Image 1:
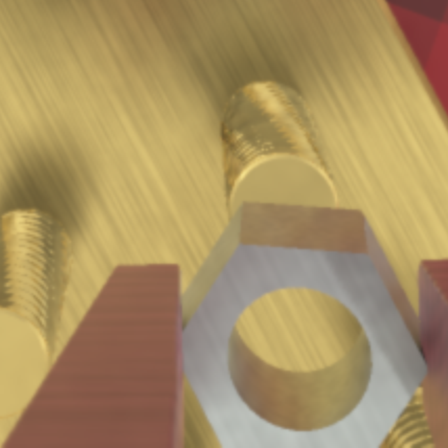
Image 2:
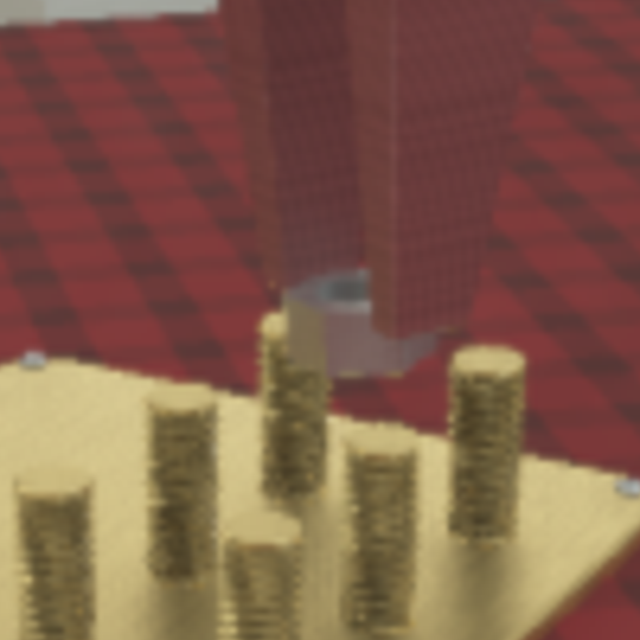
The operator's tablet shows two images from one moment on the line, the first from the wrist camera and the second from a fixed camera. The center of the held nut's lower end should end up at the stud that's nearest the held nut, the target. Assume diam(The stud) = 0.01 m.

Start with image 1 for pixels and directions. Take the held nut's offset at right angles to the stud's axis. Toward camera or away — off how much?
3.3 mm away from the camera.
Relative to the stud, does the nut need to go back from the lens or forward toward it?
Forward toward the lens, 3.3 mm.
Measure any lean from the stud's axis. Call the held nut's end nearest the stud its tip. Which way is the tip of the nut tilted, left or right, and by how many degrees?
Right, 5 degrees
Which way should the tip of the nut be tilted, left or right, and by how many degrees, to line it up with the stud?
Left, 5 degrees
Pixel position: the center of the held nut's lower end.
[298, 305]
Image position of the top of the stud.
[284, 210]
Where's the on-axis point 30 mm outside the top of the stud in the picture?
[318, 372]
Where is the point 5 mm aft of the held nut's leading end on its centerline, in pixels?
[298, 336]
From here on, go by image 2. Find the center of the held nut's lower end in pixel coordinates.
[362, 355]
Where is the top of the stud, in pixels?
[381, 437]
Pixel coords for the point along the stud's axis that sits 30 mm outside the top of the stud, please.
[386, 208]
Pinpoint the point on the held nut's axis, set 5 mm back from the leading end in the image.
[359, 316]
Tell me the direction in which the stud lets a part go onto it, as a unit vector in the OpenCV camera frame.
[0.03, 0.93, 0.37]
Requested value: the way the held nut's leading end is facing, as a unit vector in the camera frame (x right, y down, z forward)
[0.09, 0.94, 0.32]
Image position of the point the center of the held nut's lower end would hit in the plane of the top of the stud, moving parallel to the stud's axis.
[360, 443]
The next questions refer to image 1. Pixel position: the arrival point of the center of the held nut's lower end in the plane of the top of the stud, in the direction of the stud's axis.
[286, 248]
